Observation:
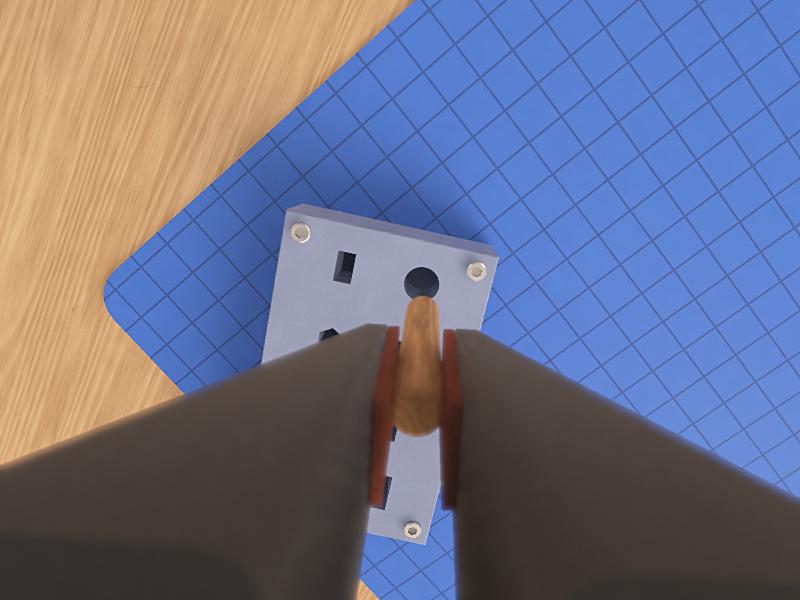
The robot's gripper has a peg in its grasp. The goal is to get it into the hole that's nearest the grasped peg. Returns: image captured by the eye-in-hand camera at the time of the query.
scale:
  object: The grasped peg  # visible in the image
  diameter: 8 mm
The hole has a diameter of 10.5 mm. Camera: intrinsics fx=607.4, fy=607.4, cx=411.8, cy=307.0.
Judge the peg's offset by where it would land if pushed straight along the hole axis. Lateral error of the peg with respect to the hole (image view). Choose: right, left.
Right
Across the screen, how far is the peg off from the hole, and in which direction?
0.7 mm to the right
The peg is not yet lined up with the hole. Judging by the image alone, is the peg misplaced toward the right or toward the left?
Toward the right
